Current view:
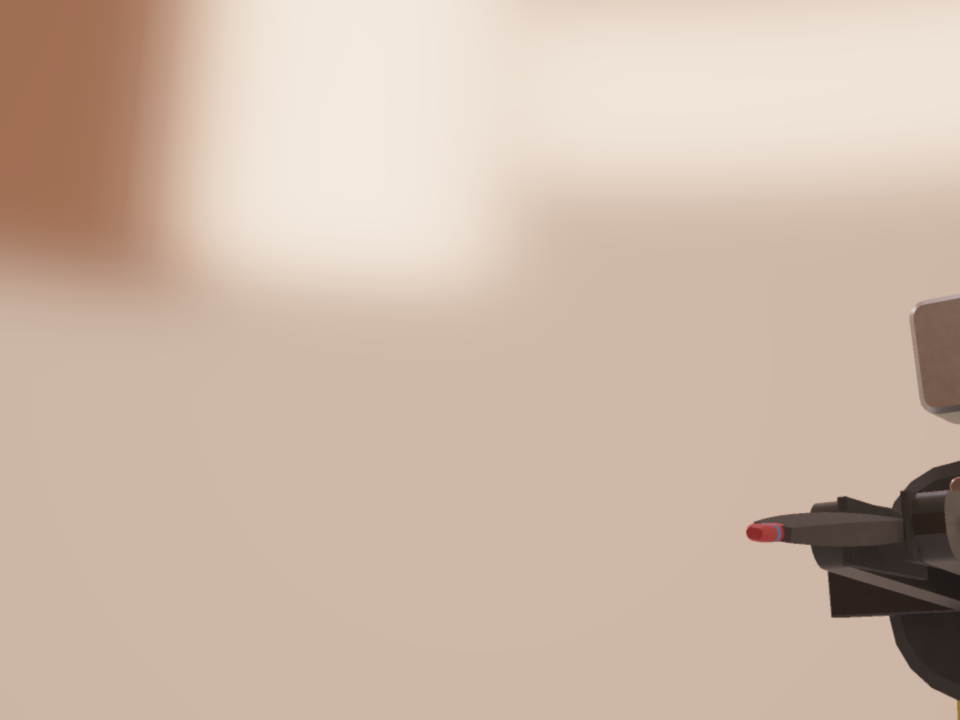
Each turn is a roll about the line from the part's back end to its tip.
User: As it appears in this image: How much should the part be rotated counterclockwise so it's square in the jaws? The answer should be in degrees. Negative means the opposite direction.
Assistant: 13
